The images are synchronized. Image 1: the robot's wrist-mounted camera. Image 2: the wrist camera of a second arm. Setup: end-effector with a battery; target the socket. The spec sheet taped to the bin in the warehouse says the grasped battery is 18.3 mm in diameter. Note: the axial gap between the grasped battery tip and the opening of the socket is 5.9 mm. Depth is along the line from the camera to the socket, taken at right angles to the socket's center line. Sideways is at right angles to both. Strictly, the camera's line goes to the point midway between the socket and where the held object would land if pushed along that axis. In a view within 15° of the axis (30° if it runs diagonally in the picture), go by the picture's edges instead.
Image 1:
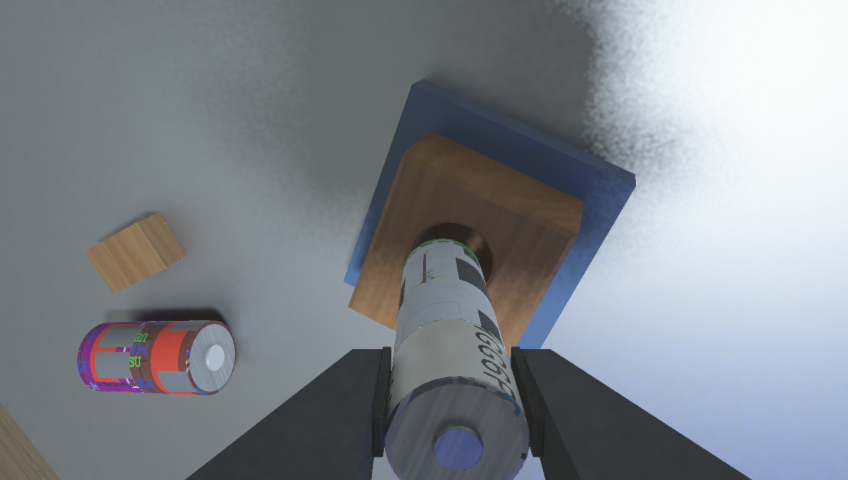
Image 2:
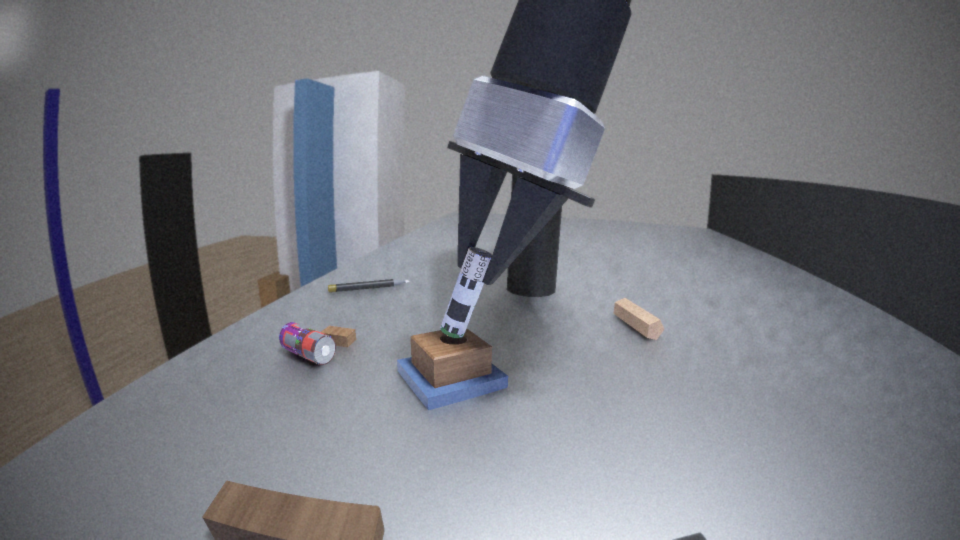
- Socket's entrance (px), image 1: (452, 261)
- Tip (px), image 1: (441, 276)
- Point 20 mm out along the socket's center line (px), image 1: (428, 300)
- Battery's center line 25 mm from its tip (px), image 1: (445, 318)
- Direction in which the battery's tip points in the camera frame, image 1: [0.00, -0.26, 0.96]
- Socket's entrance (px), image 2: (453, 338)
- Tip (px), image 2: (451, 331)
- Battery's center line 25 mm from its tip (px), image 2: (462, 302)
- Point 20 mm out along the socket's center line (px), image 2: (453, 313)
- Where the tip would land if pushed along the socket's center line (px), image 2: (451, 338)
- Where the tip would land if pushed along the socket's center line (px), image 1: (448, 265)

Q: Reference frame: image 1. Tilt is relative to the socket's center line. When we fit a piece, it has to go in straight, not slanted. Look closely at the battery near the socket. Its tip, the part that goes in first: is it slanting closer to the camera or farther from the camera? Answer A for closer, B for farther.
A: B

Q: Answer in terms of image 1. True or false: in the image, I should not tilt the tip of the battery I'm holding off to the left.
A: True

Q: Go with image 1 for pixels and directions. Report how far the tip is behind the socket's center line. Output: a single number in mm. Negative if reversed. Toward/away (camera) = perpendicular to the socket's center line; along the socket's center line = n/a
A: 1.5

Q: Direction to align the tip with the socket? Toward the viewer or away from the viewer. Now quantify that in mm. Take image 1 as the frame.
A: 1.5 mm toward
